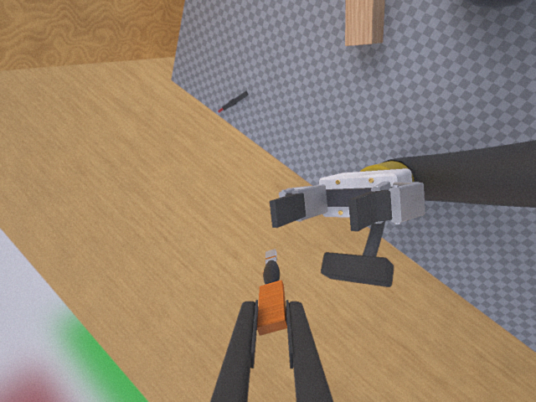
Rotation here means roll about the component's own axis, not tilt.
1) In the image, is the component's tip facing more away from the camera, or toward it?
away

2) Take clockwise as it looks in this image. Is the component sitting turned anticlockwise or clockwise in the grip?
anticlockwise

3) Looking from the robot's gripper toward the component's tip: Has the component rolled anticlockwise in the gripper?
yes
